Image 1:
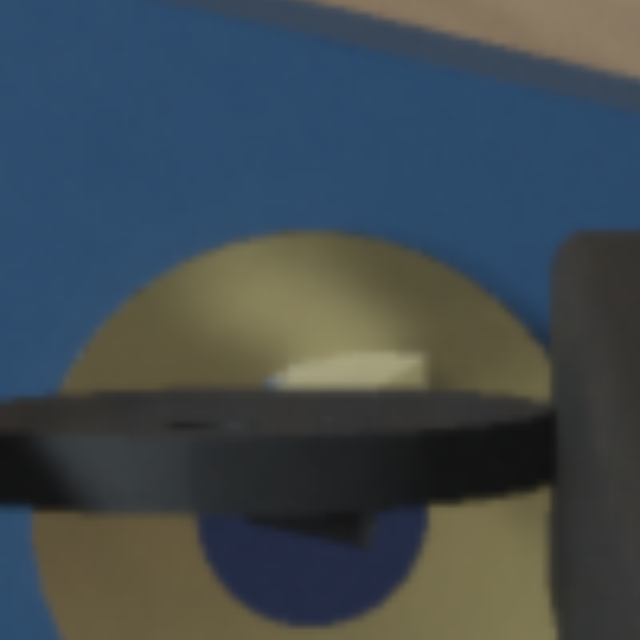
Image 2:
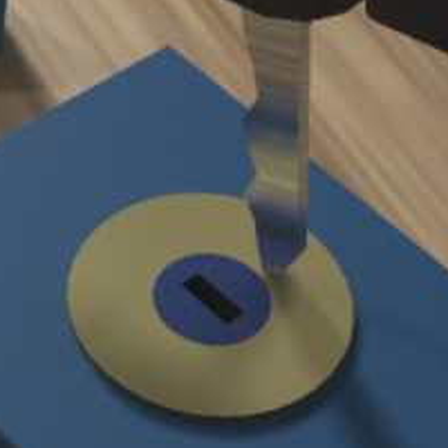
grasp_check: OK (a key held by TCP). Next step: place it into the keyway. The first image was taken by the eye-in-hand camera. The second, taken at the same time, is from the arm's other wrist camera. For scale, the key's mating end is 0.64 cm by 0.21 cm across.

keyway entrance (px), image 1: (312, 512)
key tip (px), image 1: (373, 372)
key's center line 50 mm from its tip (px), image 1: (214, 462)
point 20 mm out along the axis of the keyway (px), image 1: (342, 586)
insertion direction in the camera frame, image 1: [-0.03, -0.11, 0.99]
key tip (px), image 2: (275, 266)
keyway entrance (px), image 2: (212, 298)
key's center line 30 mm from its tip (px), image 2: (274, 4)
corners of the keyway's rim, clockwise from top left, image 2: (180, 284), (198, 272), (244, 312), (226, 325)
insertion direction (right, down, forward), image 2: [-0.15, 0.54, 0.83]
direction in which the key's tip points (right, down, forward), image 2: [0.00, 0.68, 0.74]
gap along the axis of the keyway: 0.4 mm
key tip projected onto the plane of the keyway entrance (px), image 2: (274, 269)
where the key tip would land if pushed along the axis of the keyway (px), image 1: (372, 371)

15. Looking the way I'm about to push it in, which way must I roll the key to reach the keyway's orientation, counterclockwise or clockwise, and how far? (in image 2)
Clockwise, 15°.

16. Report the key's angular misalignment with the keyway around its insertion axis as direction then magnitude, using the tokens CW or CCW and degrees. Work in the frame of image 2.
CCW 15

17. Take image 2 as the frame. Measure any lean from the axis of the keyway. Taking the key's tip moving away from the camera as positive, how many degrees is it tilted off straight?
-8°

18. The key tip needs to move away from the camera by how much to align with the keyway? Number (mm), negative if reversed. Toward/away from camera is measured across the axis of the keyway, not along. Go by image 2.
-5.7

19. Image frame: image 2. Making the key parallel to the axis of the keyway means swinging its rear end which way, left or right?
right

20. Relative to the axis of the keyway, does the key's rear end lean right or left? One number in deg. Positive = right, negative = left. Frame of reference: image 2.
-10
